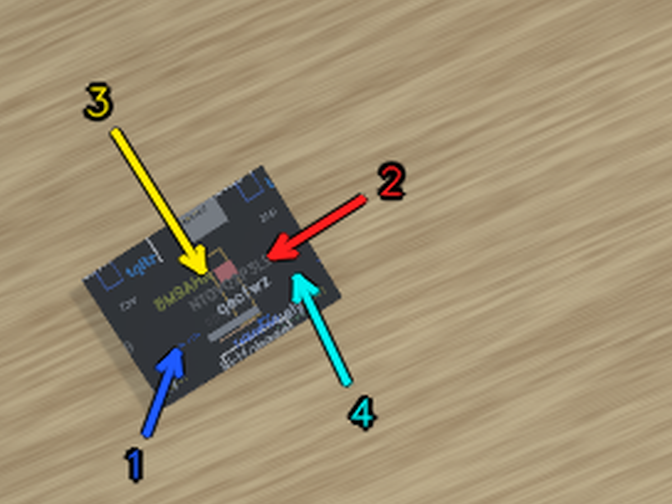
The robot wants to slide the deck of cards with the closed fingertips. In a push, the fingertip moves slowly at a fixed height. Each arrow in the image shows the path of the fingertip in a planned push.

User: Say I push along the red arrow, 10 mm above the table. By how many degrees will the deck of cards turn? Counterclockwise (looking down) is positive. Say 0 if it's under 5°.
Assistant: 0
